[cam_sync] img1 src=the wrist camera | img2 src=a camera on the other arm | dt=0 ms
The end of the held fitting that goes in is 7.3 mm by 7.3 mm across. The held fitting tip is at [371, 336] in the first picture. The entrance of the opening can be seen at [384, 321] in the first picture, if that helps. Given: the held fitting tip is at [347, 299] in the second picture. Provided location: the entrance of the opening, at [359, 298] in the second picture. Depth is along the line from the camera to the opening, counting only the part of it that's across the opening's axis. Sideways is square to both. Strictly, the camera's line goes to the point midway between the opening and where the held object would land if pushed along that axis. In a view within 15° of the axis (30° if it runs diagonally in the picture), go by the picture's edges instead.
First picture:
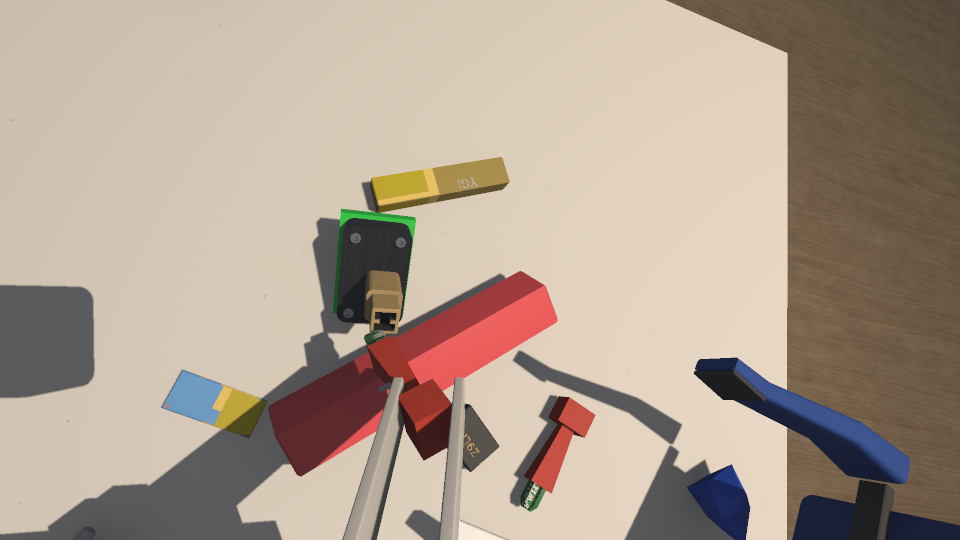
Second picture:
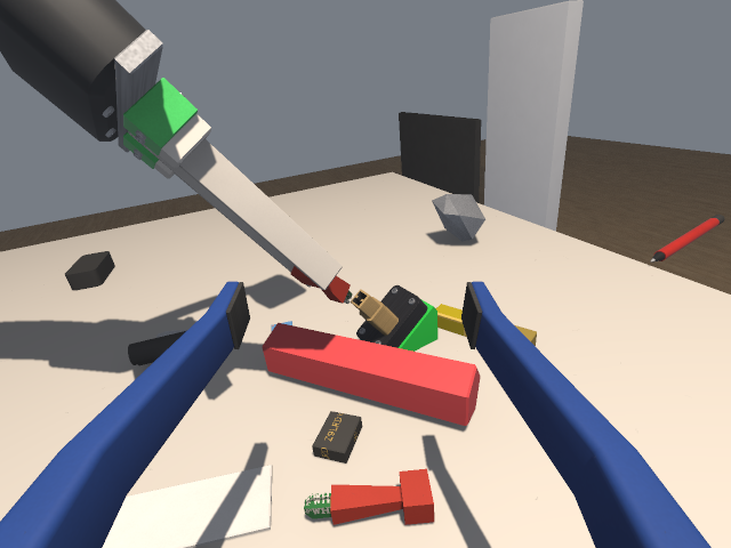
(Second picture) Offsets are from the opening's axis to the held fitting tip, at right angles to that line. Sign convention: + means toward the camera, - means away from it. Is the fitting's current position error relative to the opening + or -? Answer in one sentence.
The error is -.
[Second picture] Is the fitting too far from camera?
Yes
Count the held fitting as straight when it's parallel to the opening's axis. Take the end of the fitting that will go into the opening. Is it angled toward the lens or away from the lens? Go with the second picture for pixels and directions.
Away from the lens
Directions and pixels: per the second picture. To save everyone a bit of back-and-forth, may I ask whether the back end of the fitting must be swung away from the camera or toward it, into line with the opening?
Away
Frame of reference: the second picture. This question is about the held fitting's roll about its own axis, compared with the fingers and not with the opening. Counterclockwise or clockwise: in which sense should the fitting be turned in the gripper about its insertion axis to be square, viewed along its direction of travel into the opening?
Clockwise
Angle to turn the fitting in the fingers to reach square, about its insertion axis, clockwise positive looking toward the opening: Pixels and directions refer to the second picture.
+6°
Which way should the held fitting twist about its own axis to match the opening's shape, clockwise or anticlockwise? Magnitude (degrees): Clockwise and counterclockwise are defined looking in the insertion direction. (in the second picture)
Clockwise, 19°
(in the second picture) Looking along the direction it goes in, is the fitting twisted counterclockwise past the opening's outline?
Yes.
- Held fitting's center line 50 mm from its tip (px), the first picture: [425, 415]
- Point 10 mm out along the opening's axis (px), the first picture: [385, 334]
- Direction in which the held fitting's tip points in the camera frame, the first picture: [-0.53, -0.41, 0.75]
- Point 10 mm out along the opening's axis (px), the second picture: [350, 290]
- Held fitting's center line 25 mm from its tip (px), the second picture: [332, 285]
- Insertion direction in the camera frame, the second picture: [0.55, 0.55, 0.62]
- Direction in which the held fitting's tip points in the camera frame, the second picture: [0.35, 0.40, 0.85]
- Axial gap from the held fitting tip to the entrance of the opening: 0.003 m
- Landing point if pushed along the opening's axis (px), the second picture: [350, 301]
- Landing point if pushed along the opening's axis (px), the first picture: [371, 332]
